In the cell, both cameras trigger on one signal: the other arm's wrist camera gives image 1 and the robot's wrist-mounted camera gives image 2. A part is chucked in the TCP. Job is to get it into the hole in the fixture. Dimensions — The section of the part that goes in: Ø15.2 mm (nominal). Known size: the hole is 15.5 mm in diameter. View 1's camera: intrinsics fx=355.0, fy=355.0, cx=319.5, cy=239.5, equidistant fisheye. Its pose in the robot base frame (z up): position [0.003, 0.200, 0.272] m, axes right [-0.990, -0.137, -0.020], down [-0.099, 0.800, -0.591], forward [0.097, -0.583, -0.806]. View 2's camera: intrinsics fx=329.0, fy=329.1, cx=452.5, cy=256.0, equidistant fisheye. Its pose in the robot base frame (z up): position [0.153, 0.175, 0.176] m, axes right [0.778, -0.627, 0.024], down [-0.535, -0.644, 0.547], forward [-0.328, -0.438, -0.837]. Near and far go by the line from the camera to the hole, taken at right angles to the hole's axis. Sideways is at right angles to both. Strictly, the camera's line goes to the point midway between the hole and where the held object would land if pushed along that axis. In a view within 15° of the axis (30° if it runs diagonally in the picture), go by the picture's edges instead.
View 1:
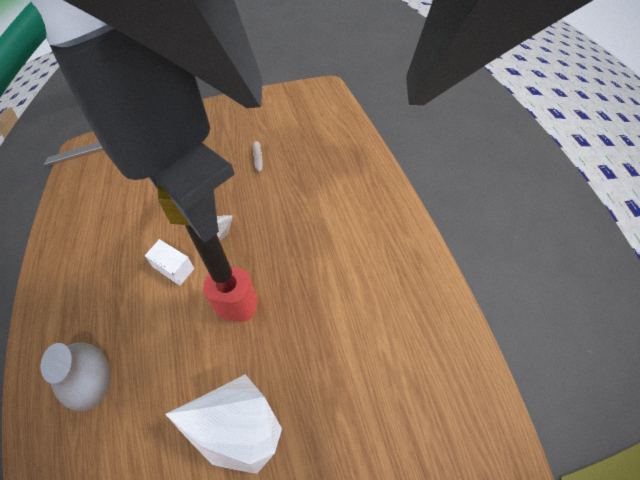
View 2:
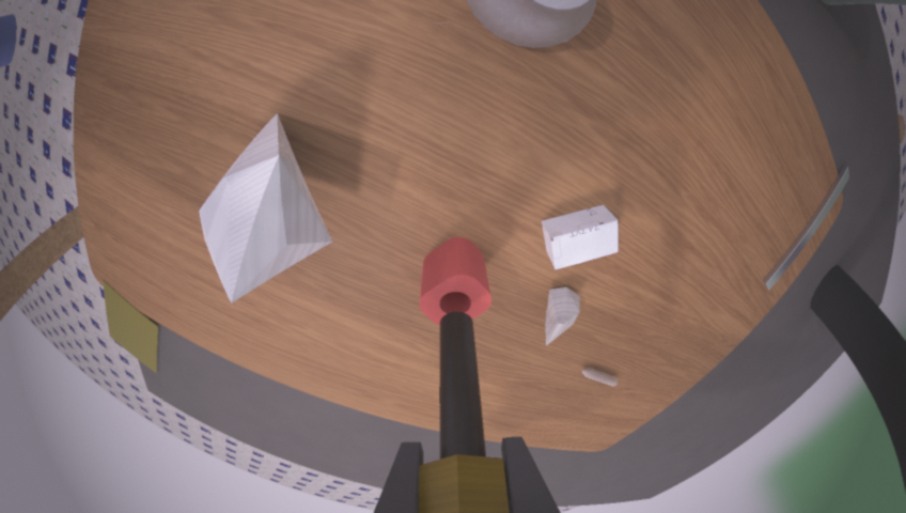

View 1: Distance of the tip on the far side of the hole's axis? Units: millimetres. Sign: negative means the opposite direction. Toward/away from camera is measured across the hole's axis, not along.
+0.1
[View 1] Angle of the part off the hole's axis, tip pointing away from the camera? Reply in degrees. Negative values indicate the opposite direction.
0
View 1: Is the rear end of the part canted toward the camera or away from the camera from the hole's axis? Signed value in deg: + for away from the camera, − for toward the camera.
0
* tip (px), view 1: (221, 273)
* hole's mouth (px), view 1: (226, 283)
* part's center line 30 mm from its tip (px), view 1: (209, 248)
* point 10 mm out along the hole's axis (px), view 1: (222, 276)
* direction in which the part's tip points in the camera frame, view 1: [0.02, 0.59, 0.81]
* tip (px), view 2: (456, 323)
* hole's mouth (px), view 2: (455, 303)
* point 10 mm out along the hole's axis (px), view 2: (456, 318)
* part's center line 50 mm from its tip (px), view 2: (461, 421)
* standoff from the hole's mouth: 13.6 mm
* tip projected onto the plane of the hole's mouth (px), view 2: (455, 303)
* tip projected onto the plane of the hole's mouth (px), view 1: (226, 283)
